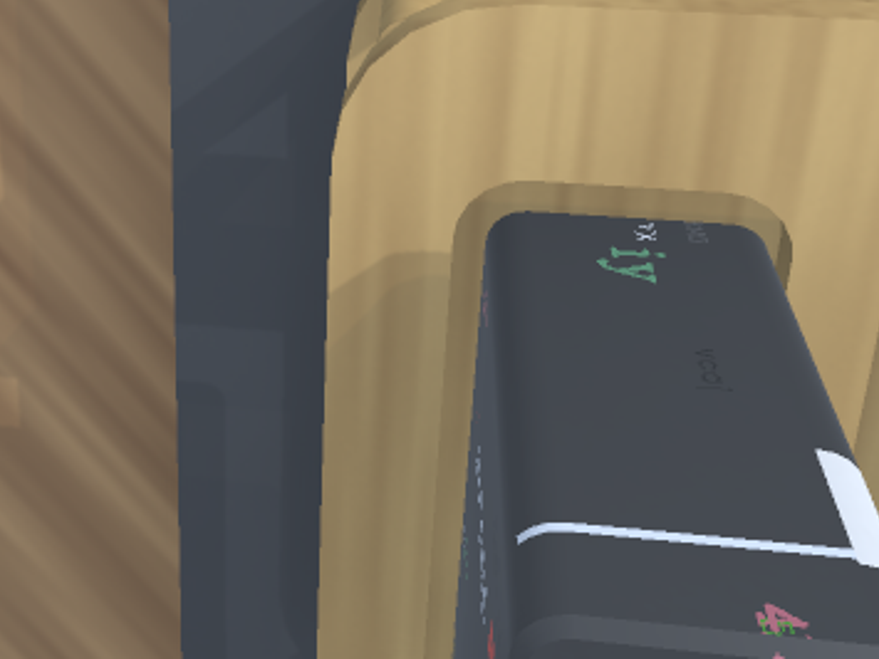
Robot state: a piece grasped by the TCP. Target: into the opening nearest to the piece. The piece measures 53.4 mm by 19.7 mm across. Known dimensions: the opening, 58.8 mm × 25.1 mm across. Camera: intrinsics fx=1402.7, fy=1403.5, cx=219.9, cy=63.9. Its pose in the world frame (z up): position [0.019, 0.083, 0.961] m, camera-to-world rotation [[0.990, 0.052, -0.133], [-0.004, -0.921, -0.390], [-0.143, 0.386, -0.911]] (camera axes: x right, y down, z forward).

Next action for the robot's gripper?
Shift the piece 3.1 mm farther from the camera. Then slide it straight in.
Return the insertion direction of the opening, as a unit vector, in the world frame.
[0.00, 0.00, -1.00]
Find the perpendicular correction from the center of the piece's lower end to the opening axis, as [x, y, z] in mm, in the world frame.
[0.6, -3.1, 0.0]
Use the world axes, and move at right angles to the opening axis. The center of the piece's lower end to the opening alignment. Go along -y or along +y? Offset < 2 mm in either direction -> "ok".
-y
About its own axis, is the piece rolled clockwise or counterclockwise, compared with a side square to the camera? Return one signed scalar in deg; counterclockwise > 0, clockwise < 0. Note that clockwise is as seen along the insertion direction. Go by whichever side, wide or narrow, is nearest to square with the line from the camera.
-12
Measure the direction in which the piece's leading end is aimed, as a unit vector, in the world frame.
[0.00, 0.00, -1.00]
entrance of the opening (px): (588, 501)
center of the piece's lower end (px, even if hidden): (590, 510)
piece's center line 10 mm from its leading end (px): (604, 604)
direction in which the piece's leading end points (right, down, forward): [0.14, -0.39, 0.91]
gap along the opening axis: 4.8 mm
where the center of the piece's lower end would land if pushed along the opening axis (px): (585, 471)
